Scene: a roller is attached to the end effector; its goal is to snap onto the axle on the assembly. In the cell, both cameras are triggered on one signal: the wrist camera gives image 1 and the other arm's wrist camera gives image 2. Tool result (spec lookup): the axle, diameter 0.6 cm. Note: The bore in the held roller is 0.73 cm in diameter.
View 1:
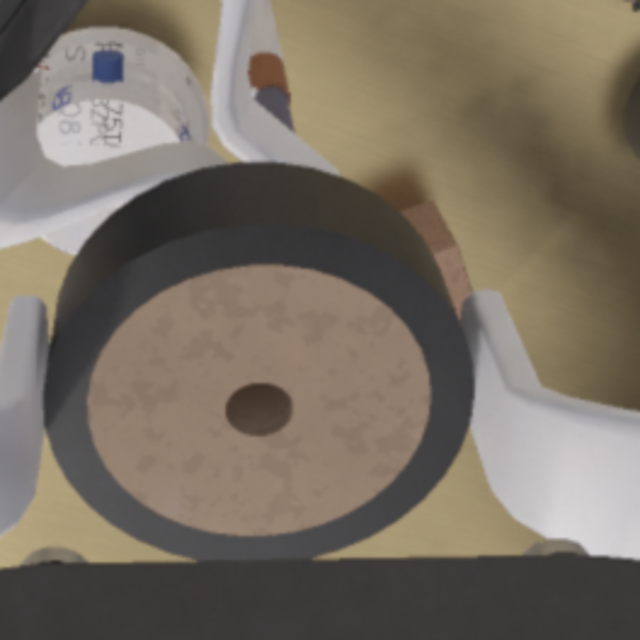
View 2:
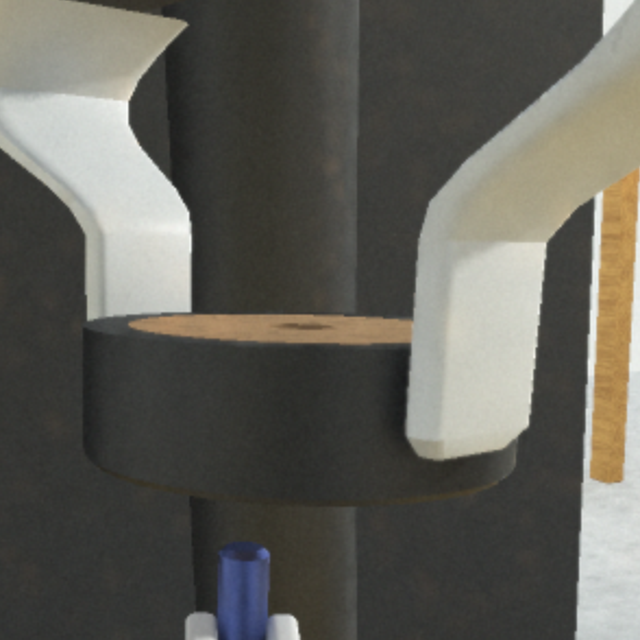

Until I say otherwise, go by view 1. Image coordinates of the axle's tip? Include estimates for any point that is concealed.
(300, 270)

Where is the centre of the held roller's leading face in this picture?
(251, 332)

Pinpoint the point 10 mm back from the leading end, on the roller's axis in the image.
(256, 386)

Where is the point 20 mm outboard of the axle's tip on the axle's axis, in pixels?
(318, 369)

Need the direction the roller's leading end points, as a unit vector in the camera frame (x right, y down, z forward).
[-0.03, -0.47, 0.88]

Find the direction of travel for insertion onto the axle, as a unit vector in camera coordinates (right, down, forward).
[-0.03, -0.47, 0.88]

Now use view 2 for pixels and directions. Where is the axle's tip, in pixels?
(244, 546)

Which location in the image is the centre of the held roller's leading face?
(294, 456)

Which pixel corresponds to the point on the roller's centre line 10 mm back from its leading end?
(298, 364)

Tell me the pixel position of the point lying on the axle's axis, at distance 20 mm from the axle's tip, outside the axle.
(249, 374)

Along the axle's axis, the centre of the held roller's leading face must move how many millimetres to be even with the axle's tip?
11.8 mm

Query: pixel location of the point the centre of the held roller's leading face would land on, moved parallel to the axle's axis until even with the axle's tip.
(290, 559)

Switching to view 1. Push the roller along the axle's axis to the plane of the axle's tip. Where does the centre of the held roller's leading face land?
(245, 276)

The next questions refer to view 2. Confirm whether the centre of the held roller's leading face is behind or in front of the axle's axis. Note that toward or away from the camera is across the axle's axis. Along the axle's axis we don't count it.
in front
